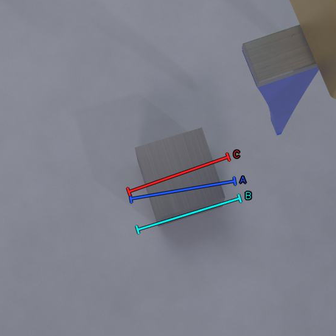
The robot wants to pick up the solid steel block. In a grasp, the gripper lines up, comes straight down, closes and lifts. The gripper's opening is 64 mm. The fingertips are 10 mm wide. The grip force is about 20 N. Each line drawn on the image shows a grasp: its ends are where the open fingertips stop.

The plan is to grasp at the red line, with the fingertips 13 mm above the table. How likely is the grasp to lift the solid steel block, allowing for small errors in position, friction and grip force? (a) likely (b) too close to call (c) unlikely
a
